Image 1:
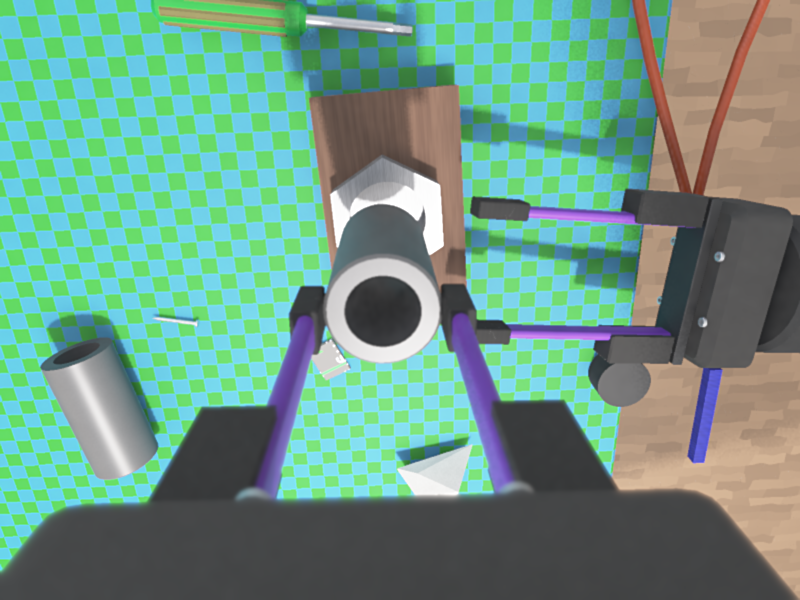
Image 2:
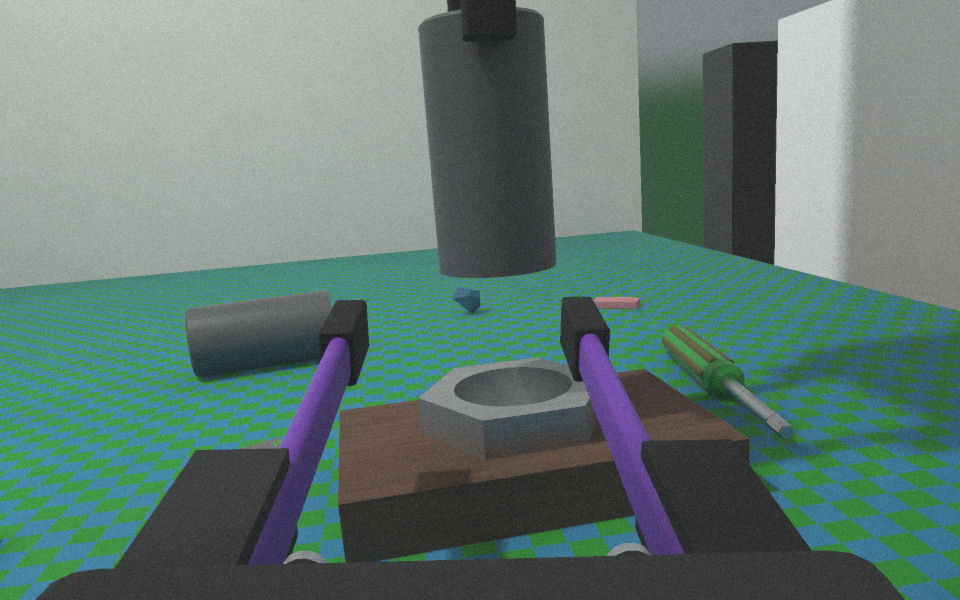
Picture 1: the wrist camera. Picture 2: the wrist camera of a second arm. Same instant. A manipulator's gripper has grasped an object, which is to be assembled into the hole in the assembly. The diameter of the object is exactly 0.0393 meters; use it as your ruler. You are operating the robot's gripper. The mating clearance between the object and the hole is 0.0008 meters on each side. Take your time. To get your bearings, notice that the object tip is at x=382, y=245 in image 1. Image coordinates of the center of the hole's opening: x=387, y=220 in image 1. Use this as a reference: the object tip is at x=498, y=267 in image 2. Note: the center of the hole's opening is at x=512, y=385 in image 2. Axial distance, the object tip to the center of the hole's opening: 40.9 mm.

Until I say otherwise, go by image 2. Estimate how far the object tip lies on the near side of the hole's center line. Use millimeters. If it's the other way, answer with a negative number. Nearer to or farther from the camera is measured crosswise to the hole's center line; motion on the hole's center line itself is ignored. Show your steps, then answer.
Image 2: tip at x=498, y=267, hole at x=512, y=385
Image 1: tip at x=382, y=245, hole at x=387, y=220
Let g be the gap along the axis, d the offset away from image 2's camera, and s the offset to the right in image 2
s ≈ -2.2 mm
In image 2 it looks 39.6 mm out along the axis: 0.95 g + 0.32 d = 39.6
In image 1 it looks -3.0 mm across the axis (right is positive): -0.99 d + 0.17 s = -3.0
Solving: g = 40.8 mm, d = 2.7 mm
Final answer: -2.7

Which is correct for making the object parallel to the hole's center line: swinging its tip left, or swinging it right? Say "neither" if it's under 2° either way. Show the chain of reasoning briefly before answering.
Tip at x=498, y=267
50 mm back along its center line: x=487, y=113
If it were straight, that would be at x=487, y=113
The difference has a component of 0.0 px right
At about 3.12 px/mm, that's 0.0 / 3.12 = 0.0 mm
Its back end leans asin(0.0 / 50) = 0° that way
Final answer: neither
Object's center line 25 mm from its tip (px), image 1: x=382, y=262
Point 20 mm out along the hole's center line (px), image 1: x=388, y=230
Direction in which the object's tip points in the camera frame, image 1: [-0.03, -0.36, 0.93]
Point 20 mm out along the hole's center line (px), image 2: x=508, y=329
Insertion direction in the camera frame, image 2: [0.07, 0.97, 0.21]
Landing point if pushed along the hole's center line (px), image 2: x=506, y=383
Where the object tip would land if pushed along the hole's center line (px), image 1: x=382, y=224

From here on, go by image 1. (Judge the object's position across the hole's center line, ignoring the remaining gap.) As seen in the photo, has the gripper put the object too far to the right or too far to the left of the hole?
It has put it too far to the left.
